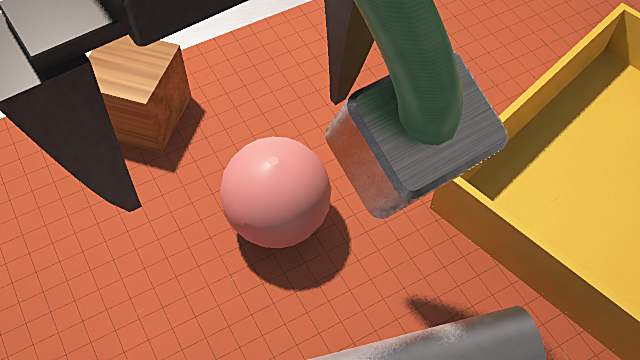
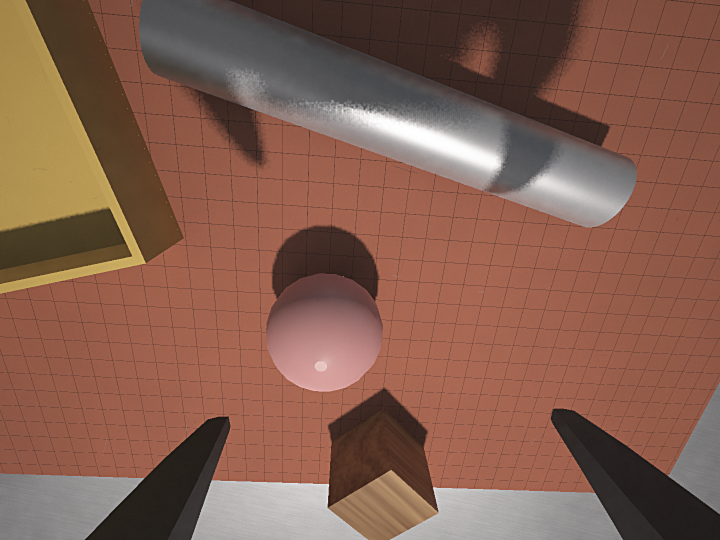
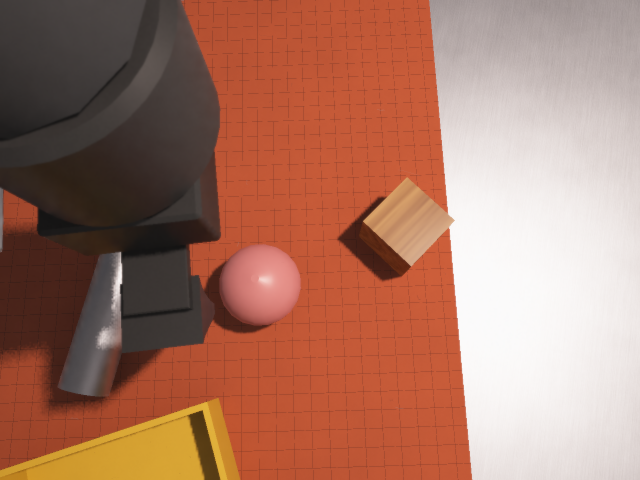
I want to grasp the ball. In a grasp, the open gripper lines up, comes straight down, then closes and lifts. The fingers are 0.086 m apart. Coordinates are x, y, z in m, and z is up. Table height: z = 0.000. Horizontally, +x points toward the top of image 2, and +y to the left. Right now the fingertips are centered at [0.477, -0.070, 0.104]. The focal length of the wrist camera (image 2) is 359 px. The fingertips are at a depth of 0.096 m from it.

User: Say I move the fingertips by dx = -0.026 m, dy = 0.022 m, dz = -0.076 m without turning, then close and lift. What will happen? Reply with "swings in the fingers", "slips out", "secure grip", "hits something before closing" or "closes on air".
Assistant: secure grip
